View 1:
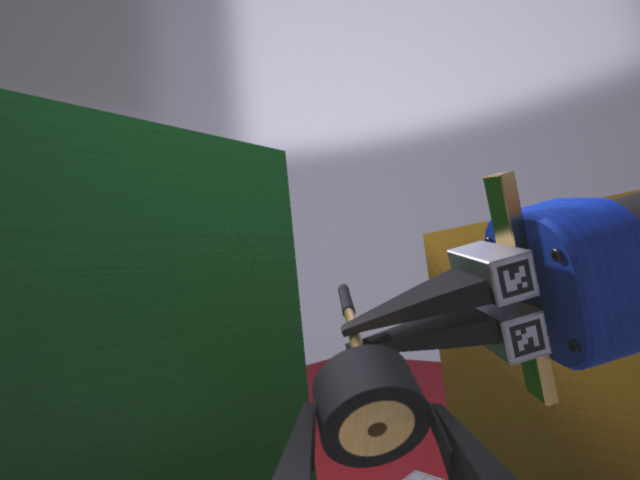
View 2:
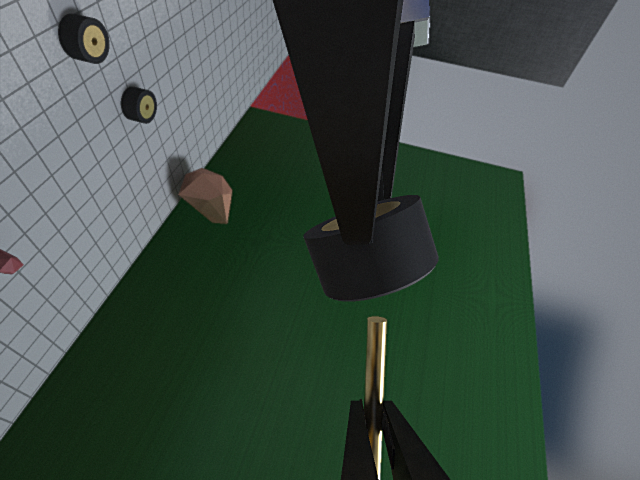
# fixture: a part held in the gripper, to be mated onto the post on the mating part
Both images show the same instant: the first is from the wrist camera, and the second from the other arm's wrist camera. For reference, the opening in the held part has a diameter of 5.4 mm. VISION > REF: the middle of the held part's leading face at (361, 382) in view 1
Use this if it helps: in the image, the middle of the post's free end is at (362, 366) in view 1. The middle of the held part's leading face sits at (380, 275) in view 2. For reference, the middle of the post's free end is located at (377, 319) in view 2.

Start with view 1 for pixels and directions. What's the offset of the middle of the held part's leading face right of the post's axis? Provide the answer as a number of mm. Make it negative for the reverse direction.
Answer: -1

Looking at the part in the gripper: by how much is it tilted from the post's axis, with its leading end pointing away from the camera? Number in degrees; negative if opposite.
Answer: -21

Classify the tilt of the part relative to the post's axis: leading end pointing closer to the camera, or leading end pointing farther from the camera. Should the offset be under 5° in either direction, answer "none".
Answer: closer

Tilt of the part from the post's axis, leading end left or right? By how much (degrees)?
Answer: left, 5°

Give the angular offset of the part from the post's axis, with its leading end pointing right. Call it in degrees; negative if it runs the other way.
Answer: -5
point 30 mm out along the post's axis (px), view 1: (375, 419)
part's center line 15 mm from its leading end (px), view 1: (376, 425)
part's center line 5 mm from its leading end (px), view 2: (374, 257)
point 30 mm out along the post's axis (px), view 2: (382, 200)
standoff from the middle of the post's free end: 11 mm
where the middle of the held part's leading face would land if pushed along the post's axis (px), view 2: (378, 317)
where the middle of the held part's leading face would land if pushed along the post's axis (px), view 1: (357, 366)
